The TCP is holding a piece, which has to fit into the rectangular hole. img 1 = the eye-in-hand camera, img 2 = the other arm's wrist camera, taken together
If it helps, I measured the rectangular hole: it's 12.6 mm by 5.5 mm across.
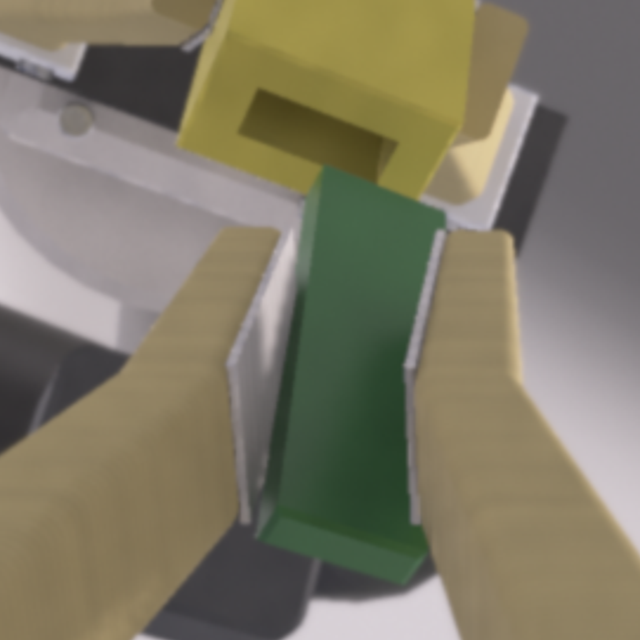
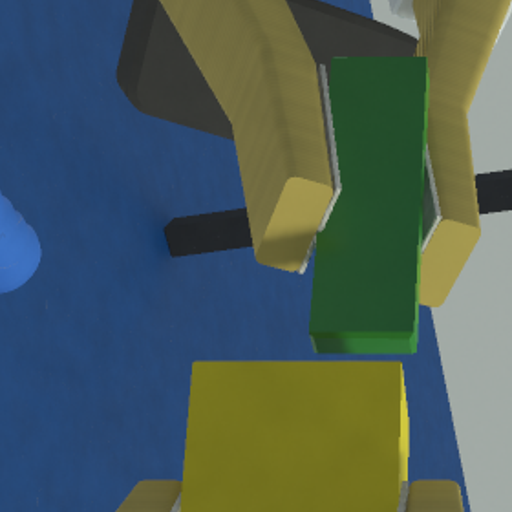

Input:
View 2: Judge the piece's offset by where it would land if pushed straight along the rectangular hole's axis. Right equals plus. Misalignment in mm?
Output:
5.8 mm
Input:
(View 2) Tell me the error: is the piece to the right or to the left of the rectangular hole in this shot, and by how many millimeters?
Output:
To the right, 5.8 millimeters
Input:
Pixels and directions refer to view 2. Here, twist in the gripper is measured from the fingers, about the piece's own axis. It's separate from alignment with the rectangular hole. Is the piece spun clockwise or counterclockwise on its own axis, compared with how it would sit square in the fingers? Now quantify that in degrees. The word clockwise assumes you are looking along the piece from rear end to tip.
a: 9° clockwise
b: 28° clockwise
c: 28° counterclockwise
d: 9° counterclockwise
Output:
b
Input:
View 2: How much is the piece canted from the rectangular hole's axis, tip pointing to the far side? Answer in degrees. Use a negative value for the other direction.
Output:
-3
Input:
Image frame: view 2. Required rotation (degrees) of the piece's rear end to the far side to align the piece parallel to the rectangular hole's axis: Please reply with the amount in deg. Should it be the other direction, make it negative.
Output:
-3
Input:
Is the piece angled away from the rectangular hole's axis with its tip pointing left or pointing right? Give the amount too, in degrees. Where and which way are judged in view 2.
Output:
Left, 1°
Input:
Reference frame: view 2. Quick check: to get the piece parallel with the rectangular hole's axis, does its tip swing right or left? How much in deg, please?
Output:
Right, 1°
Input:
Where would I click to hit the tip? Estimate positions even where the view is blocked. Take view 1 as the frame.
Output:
[376, 200]
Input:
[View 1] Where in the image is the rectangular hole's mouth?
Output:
[318, 137]
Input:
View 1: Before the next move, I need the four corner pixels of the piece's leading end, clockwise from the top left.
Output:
[327, 166], [439, 210], [424, 234], [313, 191]
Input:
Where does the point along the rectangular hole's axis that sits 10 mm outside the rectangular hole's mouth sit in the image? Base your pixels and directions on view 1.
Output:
[303, 215]
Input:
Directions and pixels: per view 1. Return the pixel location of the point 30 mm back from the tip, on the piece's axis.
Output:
[351, 463]
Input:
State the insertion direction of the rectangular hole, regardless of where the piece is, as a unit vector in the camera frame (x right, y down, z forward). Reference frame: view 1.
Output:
[-0.01, -0.71, 0.71]
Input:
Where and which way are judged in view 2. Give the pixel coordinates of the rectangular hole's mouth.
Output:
[305, 390]
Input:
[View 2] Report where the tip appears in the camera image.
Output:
[363, 346]
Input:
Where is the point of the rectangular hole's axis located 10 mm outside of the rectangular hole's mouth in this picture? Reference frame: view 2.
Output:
[310, 307]
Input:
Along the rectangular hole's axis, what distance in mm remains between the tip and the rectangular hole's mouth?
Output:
5.5 mm
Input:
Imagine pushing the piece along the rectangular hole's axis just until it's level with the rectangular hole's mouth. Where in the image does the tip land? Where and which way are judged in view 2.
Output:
[361, 392]
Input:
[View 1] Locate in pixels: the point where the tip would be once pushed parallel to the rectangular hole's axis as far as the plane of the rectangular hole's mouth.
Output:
[383, 159]
